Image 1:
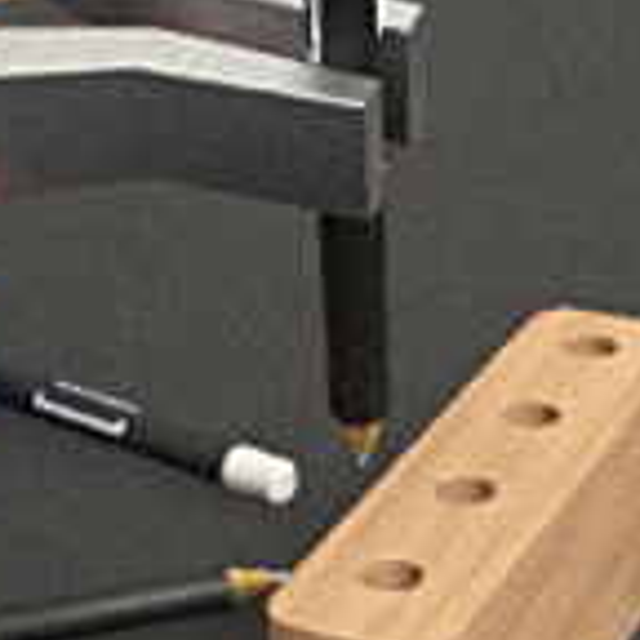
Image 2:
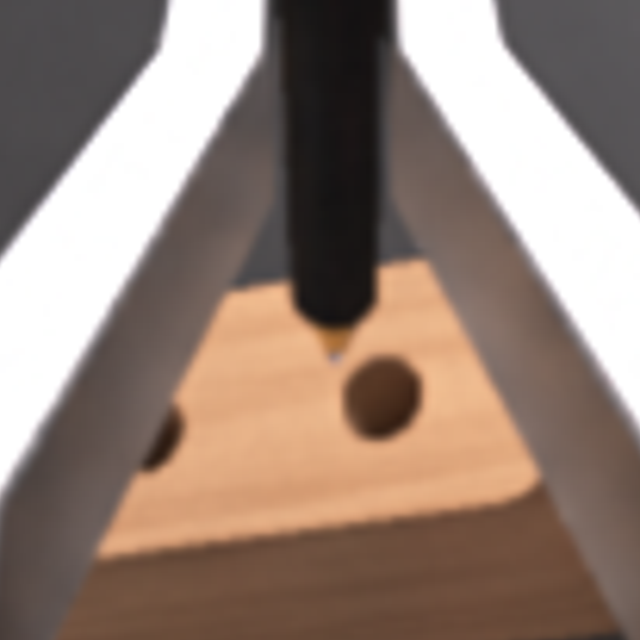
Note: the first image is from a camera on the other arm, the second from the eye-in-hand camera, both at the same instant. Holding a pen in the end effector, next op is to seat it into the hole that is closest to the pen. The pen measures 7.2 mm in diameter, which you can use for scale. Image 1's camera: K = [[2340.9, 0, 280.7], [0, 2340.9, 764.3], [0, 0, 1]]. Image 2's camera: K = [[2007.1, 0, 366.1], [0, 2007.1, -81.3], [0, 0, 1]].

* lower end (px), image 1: [362, 462]
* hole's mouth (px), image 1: [390, 574]
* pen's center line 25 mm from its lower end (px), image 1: [355, 313]
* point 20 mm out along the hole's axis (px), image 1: [390, 427]
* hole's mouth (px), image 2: [380, 397]
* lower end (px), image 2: [335, 360]
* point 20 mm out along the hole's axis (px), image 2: [300, 307]
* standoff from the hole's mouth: 15.5 mm
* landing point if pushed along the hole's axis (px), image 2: [396, 427]
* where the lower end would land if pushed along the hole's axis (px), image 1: [363, 574]

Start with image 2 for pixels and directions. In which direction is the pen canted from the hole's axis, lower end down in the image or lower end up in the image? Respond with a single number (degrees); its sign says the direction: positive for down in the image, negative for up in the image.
8

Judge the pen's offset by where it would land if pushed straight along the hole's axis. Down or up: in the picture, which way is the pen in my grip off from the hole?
down

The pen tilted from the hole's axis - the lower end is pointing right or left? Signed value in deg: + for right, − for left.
-20

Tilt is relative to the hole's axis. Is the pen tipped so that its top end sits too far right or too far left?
right

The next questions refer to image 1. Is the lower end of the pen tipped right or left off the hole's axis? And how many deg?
1° right
